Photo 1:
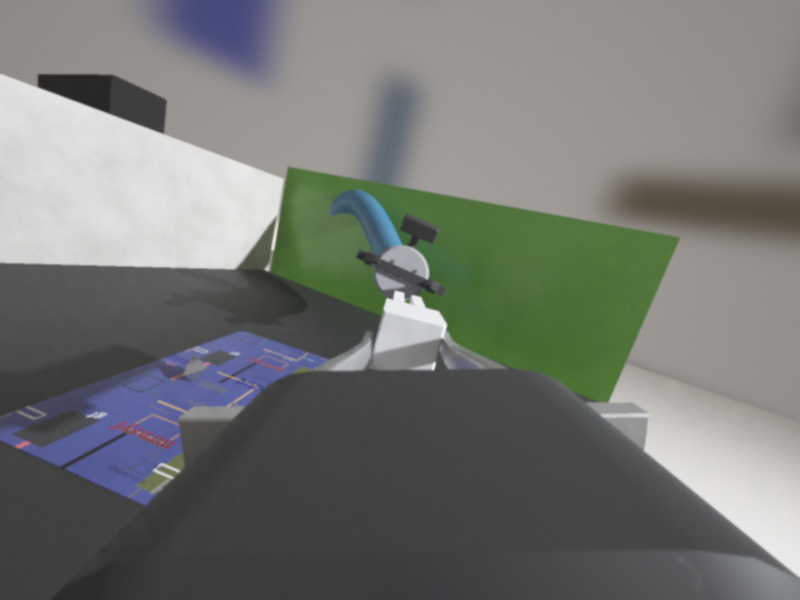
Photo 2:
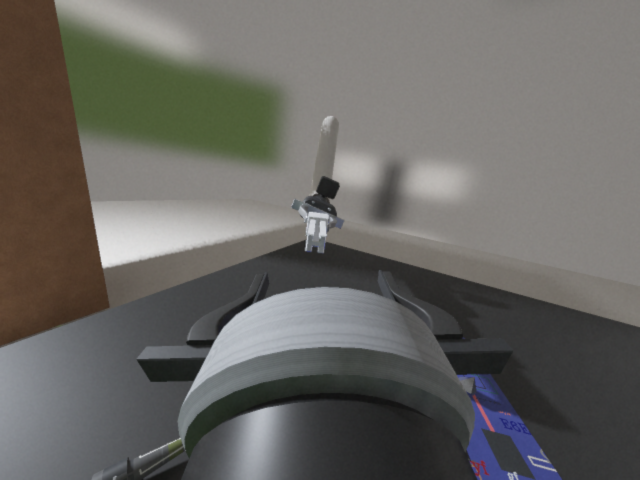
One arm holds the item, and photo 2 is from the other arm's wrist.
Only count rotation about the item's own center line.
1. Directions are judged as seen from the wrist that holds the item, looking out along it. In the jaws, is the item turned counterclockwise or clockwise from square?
clockwise
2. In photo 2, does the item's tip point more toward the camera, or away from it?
toward
